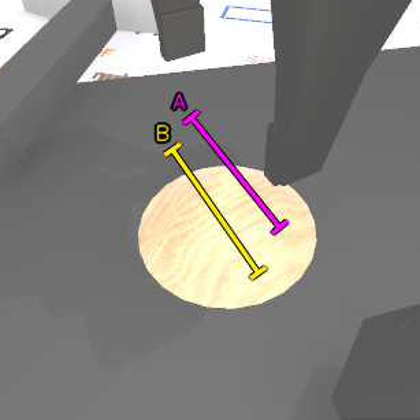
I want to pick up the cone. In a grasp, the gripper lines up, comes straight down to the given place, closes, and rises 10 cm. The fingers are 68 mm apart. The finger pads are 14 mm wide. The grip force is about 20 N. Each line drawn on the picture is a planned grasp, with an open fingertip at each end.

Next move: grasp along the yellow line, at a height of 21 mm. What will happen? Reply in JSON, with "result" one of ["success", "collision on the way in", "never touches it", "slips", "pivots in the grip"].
{"result": "slips"}
